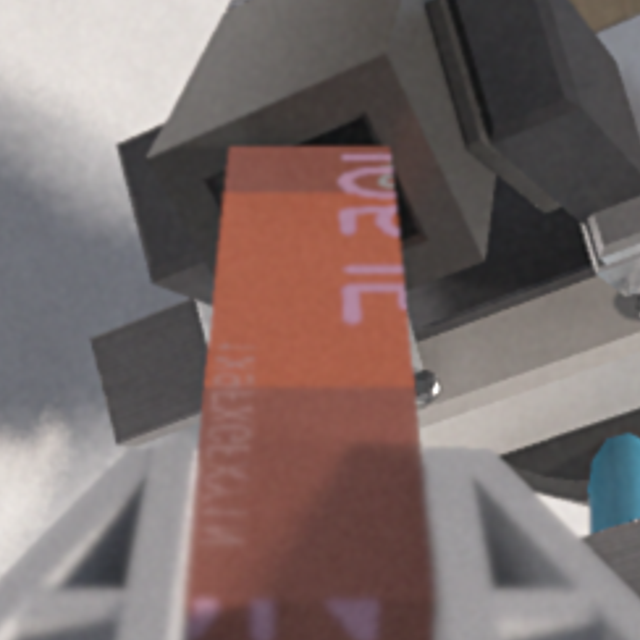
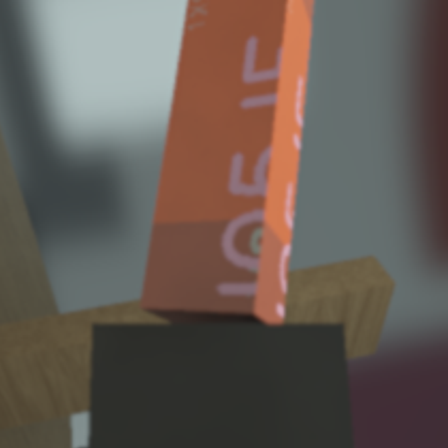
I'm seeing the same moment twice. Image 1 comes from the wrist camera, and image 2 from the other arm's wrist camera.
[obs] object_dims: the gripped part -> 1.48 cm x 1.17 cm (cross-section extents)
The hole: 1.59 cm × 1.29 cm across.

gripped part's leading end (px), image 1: (309, 206)
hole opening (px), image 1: (316, 209)
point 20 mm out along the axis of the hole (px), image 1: (285, 307)
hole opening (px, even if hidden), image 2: (209, 340)
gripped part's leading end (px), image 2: (212, 321)
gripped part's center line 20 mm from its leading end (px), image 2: (230, 176)
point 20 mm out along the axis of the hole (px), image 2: (207, 190)
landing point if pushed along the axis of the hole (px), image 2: (212, 342)
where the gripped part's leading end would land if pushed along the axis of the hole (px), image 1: (313, 194)
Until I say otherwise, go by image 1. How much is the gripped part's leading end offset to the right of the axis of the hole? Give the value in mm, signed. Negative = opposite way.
-1
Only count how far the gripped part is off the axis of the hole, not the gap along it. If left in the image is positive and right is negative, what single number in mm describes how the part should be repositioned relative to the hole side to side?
-1 mm
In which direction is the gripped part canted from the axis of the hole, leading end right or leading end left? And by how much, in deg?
7 deg left
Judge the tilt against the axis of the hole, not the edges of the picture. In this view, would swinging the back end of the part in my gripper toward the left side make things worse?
No
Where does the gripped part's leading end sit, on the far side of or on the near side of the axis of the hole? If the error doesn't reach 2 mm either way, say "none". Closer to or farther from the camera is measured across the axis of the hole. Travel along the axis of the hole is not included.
none
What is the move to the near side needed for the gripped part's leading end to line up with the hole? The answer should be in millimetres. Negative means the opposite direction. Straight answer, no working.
-1
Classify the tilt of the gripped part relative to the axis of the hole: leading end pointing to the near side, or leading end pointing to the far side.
far side
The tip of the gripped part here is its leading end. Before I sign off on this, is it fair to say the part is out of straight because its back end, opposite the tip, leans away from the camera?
No
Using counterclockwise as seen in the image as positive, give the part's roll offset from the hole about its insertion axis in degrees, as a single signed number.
-27
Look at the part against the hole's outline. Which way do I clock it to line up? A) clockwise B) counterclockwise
B
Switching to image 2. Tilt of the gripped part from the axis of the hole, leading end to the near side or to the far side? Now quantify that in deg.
1 deg to the far side
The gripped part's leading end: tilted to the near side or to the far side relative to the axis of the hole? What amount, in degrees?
1 deg to the far side
